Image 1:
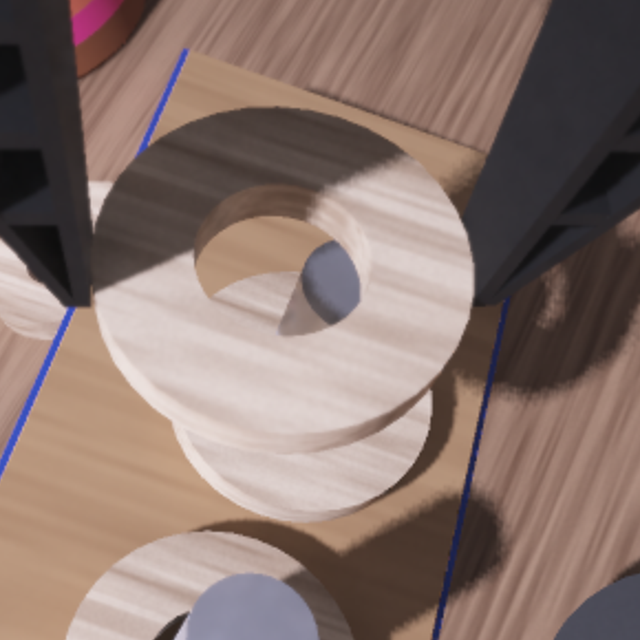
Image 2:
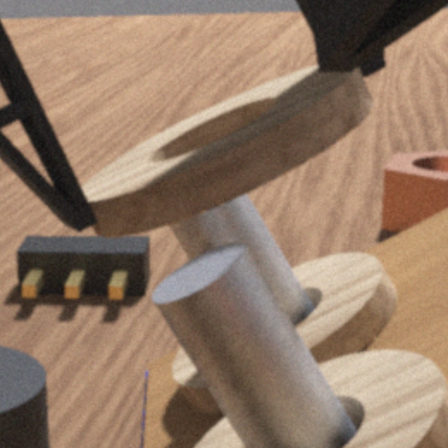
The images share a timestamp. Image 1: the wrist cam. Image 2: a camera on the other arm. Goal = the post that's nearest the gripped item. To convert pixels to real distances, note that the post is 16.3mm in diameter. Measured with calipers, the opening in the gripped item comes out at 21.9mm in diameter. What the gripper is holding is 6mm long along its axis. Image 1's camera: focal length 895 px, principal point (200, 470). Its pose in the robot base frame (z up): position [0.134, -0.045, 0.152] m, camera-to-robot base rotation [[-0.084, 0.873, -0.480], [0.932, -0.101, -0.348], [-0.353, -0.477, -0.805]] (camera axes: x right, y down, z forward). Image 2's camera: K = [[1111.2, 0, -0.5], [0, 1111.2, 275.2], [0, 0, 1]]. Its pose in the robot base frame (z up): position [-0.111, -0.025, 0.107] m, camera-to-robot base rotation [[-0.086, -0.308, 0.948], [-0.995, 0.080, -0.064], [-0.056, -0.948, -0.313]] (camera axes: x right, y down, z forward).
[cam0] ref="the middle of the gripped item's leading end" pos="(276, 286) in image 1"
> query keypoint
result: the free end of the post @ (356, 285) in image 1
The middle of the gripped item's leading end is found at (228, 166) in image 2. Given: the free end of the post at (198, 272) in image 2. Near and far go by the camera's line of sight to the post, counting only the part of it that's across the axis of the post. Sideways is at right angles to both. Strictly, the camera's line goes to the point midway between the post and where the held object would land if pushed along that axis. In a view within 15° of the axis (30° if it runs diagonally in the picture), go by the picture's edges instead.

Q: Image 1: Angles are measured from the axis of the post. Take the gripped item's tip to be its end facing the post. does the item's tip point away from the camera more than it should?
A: yes

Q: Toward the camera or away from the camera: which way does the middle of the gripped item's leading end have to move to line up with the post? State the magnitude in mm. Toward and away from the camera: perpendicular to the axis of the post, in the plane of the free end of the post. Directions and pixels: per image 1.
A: 13 mm away

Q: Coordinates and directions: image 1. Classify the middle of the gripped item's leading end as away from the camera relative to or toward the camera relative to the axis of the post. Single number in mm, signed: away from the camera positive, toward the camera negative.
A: -13

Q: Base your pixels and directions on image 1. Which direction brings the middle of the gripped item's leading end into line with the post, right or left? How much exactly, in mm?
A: 10 mm right

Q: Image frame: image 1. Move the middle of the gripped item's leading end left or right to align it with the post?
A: Right

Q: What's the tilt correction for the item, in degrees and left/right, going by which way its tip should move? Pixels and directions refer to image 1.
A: 5° left

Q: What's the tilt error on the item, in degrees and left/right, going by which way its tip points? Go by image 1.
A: 5° right
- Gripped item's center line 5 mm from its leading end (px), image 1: (281, 264)
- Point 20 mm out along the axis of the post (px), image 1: (404, 195)
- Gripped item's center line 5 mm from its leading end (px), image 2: (215, 138)
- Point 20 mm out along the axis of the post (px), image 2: (130, 162)
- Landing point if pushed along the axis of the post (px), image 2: (258, 216)
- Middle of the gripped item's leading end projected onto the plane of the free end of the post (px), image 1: (262, 324)

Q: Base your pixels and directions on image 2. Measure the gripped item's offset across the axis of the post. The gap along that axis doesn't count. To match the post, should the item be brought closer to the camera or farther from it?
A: Closer

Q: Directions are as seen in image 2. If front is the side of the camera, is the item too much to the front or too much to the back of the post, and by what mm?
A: Too much to the back, 10 mm.
